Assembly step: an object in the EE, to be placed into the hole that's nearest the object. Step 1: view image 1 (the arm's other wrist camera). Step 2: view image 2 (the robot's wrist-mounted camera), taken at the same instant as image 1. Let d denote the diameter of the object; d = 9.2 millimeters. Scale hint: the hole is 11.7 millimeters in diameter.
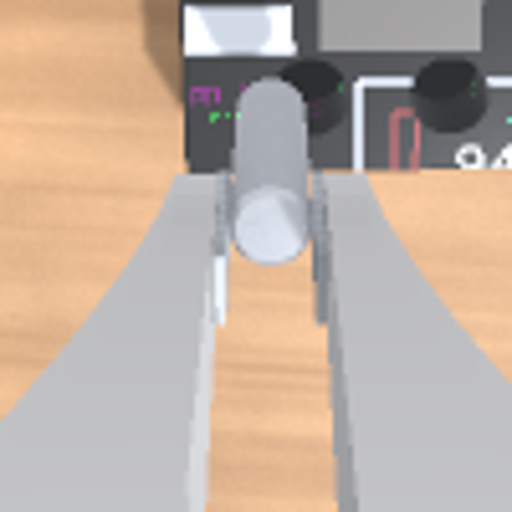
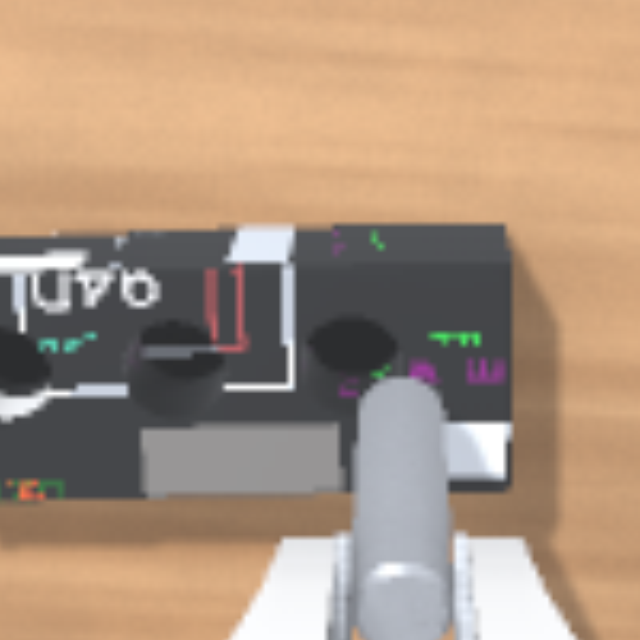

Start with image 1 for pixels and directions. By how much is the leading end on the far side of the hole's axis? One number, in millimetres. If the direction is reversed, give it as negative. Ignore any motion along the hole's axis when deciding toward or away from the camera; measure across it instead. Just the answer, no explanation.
-2
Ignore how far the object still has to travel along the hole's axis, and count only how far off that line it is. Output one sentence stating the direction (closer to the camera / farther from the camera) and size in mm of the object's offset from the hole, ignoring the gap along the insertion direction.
The object is 2 mm closer to the camera.
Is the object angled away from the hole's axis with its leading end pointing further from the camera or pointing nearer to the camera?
further
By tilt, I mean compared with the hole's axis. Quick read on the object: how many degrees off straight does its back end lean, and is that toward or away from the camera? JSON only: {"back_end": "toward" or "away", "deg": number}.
{"back_end": "toward", "deg": 3.7}
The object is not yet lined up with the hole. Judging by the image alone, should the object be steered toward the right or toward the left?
Toward the right
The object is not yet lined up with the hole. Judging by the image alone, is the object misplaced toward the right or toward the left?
Toward the left
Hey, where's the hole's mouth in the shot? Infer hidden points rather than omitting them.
(309, 98)
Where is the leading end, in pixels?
(271, 109)
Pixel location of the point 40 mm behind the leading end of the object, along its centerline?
(270, 215)
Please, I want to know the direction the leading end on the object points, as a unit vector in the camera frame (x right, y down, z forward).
[0.01, -0.38, 0.92]
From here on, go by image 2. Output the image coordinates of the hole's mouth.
(351, 366)
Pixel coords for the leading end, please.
(401, 413)
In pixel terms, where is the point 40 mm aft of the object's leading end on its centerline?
(402, 590)
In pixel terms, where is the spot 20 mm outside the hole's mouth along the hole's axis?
(346, 426)
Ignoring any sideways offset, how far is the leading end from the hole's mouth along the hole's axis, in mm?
10 mm
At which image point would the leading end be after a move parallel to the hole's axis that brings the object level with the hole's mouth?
(400, 383)
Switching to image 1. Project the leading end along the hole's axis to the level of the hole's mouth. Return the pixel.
(270, 84)
